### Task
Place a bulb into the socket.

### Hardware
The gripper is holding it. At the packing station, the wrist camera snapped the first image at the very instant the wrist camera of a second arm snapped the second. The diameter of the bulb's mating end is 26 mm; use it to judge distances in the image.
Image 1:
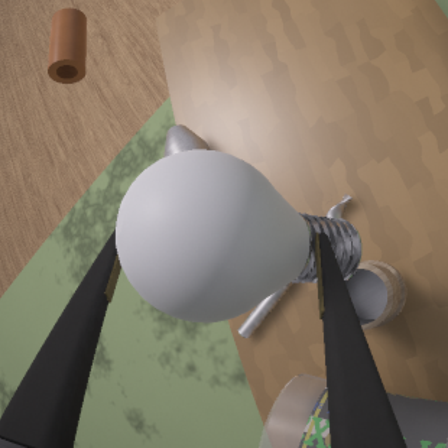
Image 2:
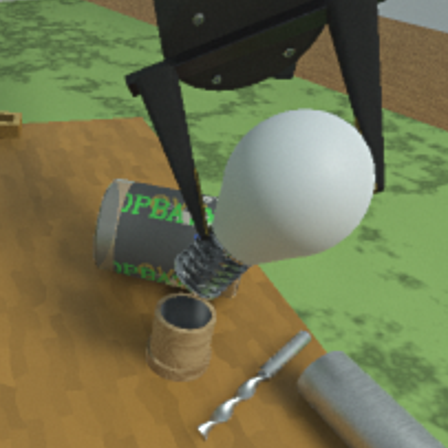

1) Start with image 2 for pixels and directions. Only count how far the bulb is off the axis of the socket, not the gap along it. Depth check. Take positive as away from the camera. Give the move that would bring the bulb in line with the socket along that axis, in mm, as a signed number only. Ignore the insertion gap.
+20.0
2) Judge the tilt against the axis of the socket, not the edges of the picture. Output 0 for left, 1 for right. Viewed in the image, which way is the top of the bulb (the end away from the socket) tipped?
1
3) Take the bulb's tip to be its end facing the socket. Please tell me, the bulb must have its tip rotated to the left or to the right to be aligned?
To the right.
